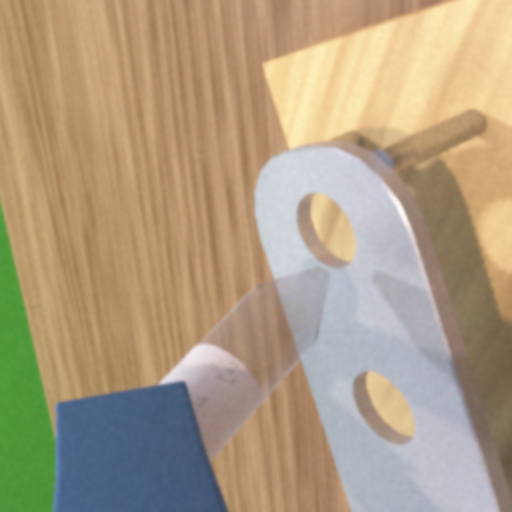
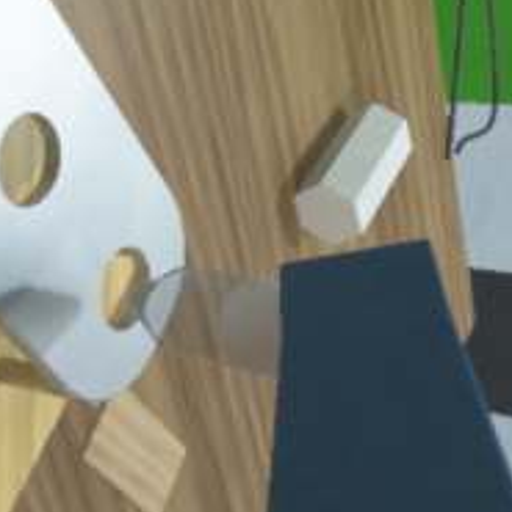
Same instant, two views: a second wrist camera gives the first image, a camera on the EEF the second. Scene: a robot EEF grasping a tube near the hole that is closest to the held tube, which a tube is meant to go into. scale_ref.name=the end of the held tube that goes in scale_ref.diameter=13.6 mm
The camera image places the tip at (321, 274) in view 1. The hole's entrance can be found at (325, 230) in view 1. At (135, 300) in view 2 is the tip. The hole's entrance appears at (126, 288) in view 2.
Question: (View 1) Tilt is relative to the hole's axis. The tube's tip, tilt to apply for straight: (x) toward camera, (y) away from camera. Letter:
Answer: x
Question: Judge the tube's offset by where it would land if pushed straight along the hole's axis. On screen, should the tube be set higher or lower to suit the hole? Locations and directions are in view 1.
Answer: higher
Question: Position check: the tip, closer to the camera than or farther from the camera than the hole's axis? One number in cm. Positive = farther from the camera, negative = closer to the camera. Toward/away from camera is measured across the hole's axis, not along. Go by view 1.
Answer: -0.3
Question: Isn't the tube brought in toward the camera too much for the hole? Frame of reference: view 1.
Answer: Yes
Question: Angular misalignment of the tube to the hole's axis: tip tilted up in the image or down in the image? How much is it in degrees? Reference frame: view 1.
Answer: 16° up
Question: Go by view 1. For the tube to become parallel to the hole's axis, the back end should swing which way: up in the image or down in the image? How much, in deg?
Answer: 16° up
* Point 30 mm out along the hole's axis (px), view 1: (192, 293)
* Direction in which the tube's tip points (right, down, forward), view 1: [0.69, -0.57, 0.44]
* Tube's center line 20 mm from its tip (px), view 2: (215, 316)
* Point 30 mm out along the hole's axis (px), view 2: (277, 312)
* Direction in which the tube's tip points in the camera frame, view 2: [-0.69, 0.03, 0.72]
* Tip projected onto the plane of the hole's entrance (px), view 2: (100, 294)
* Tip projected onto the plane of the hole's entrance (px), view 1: (352, 258)
